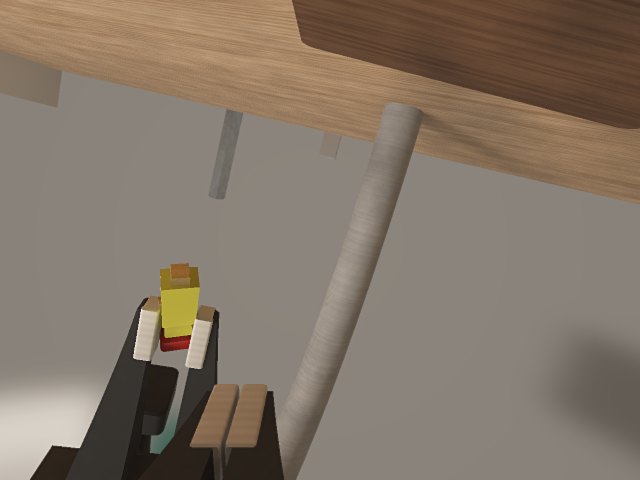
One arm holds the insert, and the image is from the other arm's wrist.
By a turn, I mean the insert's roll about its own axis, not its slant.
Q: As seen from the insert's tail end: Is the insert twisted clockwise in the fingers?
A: Yes
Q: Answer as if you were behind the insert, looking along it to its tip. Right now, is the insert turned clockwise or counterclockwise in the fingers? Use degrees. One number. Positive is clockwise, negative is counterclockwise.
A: 19
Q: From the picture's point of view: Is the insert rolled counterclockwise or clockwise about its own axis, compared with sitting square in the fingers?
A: Counterclockwise
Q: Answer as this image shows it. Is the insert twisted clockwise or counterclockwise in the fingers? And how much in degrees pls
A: Counterclockwise, 19°
